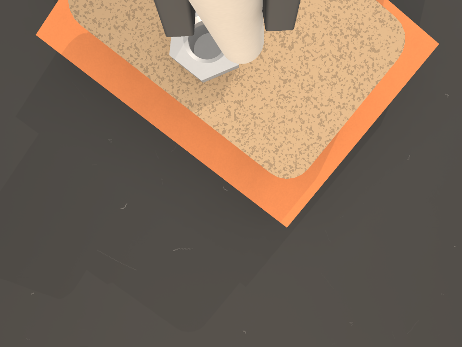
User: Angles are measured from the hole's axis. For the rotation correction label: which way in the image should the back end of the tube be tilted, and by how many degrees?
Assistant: Right, 5°
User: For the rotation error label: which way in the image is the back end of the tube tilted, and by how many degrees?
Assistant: Left, 5°
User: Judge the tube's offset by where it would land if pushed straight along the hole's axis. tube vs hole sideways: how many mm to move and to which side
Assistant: 11.7 mm, left
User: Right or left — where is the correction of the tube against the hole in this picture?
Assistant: Left
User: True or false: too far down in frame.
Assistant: True
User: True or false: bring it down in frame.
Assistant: False
